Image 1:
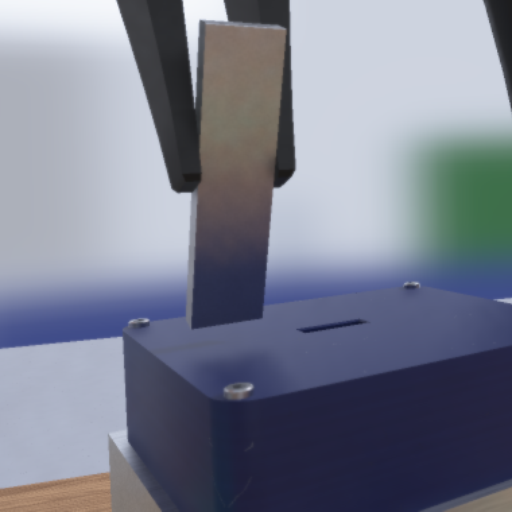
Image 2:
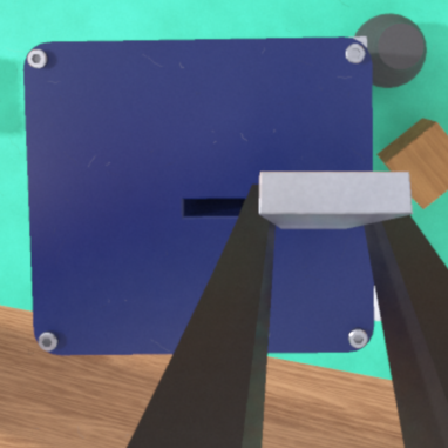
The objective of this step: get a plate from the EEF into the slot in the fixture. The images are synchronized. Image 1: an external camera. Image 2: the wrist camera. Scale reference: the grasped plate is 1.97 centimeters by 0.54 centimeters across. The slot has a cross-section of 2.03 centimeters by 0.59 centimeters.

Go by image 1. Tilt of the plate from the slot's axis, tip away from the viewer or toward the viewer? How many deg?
Away, 19°
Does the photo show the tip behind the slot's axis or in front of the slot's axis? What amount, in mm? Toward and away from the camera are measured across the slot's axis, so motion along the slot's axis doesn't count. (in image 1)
In front, 9.8 mm
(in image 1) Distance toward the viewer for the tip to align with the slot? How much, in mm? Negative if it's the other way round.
-9.8
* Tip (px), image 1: [224, 319]
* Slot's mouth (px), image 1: [333, 325]
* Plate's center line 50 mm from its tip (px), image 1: [235, 146]
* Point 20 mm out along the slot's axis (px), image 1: [330, 258]
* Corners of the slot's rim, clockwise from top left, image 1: [297, 329], [358, 319], [368, 322], [306, 332]
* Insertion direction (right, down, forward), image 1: [0.04, 1.00, 0.02]
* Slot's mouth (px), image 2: [214, 207]
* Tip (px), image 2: [313, 219]
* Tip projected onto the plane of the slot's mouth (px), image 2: [313, 213]
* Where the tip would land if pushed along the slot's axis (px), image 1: [225, 341]
